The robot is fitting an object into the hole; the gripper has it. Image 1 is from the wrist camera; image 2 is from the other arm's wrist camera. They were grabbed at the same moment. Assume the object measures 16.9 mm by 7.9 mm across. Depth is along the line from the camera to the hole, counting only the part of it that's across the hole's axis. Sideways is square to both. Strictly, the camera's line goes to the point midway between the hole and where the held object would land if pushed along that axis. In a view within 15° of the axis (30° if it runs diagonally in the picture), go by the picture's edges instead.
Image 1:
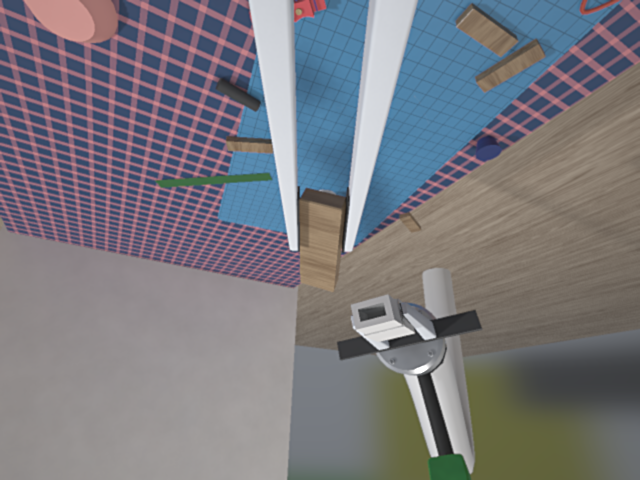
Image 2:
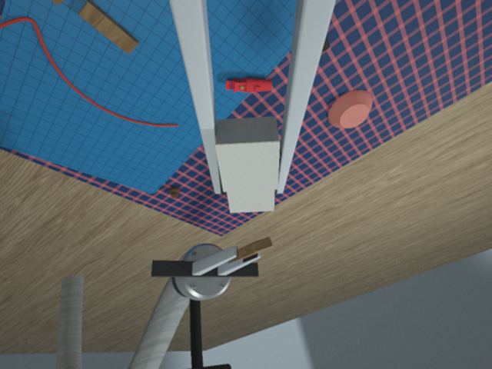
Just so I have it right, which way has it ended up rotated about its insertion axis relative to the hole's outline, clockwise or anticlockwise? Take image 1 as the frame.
Clockwise

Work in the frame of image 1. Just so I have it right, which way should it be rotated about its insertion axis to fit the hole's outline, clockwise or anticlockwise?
Anticlockwise
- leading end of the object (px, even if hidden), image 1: [319, 281]
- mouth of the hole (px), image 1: [371, 312]

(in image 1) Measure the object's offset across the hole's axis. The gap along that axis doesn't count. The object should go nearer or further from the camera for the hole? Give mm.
Nearer, 8.6 mm.

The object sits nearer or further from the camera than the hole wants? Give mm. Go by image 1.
Further, 8.6 mm.
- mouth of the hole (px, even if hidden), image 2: [251, 200]

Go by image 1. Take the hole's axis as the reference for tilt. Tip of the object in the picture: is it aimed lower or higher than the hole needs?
lower
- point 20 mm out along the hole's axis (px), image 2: [253, 220]
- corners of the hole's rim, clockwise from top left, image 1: [357, 309], [383, 302], [386, 315], [360, 322]

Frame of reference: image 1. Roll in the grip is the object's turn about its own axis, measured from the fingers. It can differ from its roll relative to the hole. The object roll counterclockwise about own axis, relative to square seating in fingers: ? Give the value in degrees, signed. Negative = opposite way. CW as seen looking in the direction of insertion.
-18

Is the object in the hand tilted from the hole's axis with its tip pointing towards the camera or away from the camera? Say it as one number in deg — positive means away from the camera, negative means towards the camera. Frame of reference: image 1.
11

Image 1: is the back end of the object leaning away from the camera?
no
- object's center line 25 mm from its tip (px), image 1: [320, 248]
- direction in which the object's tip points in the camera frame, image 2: [0.43, -0.39, -0.81]
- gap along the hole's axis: 61.1 mm
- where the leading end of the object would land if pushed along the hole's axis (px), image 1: [360, 305]
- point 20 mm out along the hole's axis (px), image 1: [361, 306]
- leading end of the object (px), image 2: [263, 244]
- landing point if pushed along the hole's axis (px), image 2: [261, 192]
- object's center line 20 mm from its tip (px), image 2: [251, 249]
